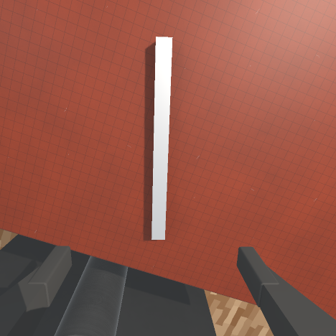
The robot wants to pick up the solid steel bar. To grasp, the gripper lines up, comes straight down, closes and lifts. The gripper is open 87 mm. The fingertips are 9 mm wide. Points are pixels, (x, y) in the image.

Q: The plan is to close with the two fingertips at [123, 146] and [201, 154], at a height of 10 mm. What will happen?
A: It's held firmly, and lifts cleanly.
